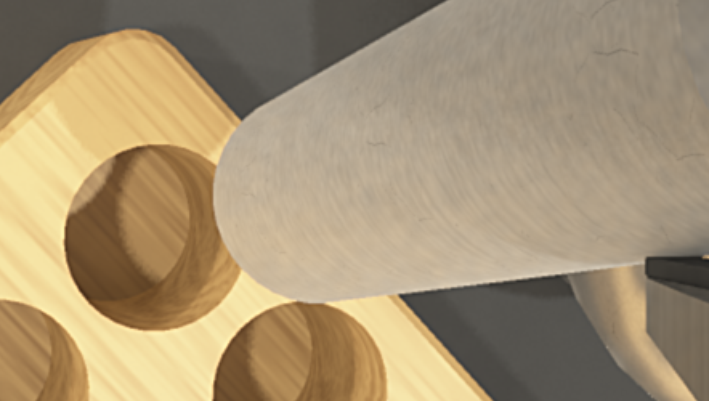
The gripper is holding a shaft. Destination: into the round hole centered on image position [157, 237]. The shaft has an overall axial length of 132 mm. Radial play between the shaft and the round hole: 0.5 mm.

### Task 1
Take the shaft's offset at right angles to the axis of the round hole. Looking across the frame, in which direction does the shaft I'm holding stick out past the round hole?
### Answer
To the right.
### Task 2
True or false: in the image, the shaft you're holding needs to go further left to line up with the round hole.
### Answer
True
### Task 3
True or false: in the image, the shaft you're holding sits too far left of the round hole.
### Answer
False
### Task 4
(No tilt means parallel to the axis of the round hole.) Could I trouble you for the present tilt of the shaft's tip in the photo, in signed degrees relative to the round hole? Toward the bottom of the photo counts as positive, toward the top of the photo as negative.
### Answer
+8.5°
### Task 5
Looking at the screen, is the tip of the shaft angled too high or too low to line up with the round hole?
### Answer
Too low
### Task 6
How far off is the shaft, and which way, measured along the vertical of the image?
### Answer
9.0 mm toward the top
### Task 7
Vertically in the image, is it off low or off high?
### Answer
High
